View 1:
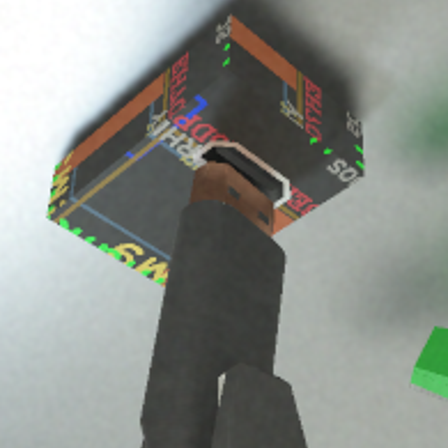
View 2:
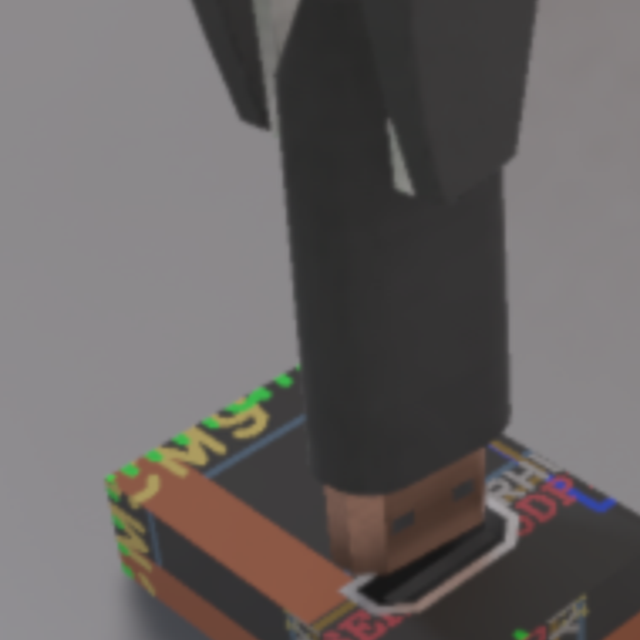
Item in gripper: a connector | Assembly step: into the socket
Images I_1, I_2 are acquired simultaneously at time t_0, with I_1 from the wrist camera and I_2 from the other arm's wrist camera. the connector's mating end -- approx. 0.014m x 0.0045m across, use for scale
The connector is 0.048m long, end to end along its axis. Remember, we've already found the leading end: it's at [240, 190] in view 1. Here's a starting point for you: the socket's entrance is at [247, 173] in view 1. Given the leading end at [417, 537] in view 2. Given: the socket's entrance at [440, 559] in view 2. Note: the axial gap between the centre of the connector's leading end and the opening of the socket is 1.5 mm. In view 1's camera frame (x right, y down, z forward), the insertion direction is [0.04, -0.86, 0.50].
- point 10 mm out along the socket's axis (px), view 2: [432, 462]
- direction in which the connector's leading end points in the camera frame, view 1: [0.12, -0.85, 0.51]
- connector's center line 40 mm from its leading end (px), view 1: [204, 427]

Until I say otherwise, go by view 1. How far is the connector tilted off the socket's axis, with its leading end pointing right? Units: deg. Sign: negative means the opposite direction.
5

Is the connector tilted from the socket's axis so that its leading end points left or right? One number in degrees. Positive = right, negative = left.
5
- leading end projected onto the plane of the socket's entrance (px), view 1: [240, 182]

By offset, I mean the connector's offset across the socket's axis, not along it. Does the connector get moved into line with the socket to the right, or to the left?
right

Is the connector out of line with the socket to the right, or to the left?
left

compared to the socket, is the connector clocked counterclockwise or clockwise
clockwise

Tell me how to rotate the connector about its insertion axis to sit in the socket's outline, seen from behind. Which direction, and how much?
Counterclockwise, 2 degrees
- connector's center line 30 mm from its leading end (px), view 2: [397, 205]
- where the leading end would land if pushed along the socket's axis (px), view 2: [419, 552]

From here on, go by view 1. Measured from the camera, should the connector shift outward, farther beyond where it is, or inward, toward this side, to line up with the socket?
Inward
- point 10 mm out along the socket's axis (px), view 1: [245, 227]

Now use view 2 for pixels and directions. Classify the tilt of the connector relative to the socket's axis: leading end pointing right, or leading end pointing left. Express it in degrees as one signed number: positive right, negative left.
-1

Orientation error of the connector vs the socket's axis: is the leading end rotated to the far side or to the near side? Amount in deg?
near side, 5°

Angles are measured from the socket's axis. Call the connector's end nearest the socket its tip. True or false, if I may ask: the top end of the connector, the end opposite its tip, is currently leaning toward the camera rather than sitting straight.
False
